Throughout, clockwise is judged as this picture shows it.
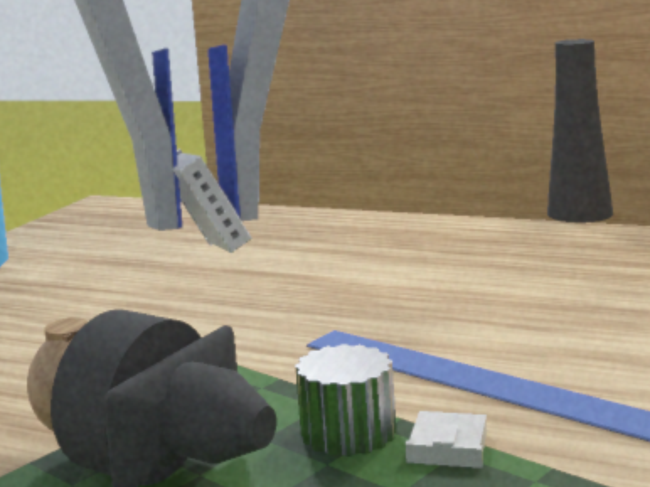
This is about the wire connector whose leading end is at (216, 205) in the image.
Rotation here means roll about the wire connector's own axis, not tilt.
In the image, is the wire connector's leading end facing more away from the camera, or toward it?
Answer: Toward
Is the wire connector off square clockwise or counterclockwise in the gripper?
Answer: Counterclockwise
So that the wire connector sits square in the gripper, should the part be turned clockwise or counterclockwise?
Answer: Clockwise
